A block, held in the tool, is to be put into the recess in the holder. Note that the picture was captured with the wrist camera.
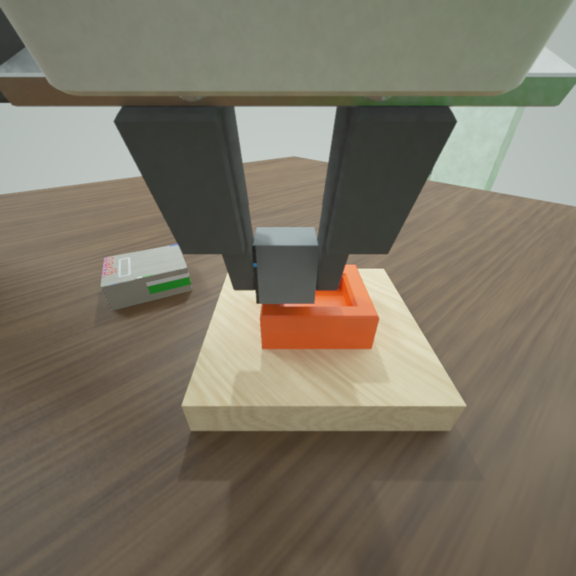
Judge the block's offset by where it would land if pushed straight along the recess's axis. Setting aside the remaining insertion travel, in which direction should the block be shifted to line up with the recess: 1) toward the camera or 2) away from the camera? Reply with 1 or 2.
2

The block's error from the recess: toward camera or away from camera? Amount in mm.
Toward camera, 10.4 mm.

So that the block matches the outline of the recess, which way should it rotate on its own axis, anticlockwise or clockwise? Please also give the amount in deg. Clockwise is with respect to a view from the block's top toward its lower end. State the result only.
0°

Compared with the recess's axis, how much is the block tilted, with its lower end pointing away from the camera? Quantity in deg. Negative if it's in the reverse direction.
0
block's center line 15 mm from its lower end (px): (285, 265)
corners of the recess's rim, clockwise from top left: (283, 274), (343, 274), (353, 304), (283, 304)
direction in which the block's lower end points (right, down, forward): [0.00, 0.83, 0.56]
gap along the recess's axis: 4.1 mm

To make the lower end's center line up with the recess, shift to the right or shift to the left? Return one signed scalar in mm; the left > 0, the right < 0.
-15.4

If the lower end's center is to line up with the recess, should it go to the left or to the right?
right
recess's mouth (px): (315, 288)
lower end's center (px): (285, 292)
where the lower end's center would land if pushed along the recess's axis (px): (285, 298)
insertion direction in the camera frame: [0.00, 0.83, 0.56]
